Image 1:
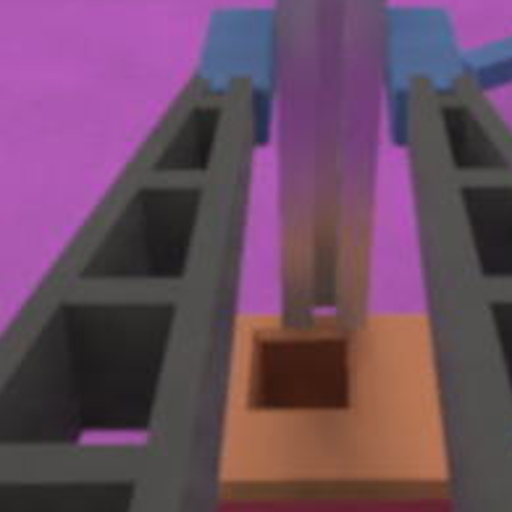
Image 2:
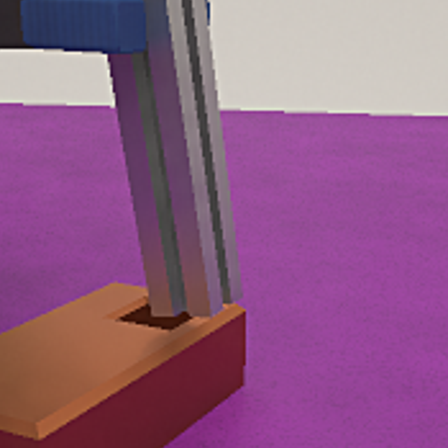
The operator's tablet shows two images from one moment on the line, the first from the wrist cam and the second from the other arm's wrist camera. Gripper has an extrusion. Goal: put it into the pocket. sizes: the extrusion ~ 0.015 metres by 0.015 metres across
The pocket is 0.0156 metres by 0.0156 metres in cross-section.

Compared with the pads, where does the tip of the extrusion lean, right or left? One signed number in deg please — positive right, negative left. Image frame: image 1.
-1
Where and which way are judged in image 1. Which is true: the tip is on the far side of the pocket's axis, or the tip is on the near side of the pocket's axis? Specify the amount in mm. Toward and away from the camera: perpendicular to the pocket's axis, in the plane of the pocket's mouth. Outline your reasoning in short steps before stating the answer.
Image 1: tip at [324, 293], pocket at [303, 367]
Image 2: tip at [198, 306], pocket at [157, 312]
Let g be the gap along the axis, d the offset away from image 1's camera, and s the offset to the right in image 1
s ≈ 3.9 mm
In image 1 it looks 12.3 mm out along the axis: 0.69 g + 0.72 d - 0.01 s = 12.3
In image 2 it looks 1.2 mm out along the axis: 0.95 g - 0.16 d - 0.27 s = 1.2
Solving: g = 4.5 mm, d = 12.8 mm
=> 12.8 mm to the far side
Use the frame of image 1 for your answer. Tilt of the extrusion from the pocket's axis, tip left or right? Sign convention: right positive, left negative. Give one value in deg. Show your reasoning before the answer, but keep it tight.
Tip at [324, 293]
50 mm back along its center line: [328, 74]
If it were straight, that would be at [322, 47]
The difference has a component of 5.1 px right
At about 6.51 px/mm, that's 5.1 / 6.51 = 0.8 mm
Its tail end leans asin(0.8 / 50) = 1° that way, so its tip points left
=> -1
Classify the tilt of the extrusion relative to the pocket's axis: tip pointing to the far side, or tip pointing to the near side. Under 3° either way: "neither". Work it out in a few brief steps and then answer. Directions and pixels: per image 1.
If it were straight, the extrusion would be seen about 48° from end-on
It's seen about 39° from end-on
Its tail end leans 48 - 39 = 9° to the near side, so its tip points to the far side
=> far side
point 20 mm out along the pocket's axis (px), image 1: [301, 275]
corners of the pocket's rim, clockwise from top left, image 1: [260, 333], [347, 333], [349, 403], [254, 403]
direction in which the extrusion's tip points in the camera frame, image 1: [-0.01, 0.82, 0.57]
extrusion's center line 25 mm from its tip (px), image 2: [180, 189]
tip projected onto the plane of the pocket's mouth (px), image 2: [198, 326]
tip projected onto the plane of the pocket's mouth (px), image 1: [324, 312]
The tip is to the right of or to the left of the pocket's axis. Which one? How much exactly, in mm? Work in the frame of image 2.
9.3 mm right
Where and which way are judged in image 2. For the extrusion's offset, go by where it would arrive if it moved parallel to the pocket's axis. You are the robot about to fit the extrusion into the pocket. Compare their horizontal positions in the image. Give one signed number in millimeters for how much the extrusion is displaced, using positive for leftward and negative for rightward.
-9.3 mm
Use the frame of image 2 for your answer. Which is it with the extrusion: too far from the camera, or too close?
Too close to the camera, 9.7 mm.
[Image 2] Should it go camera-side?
No.
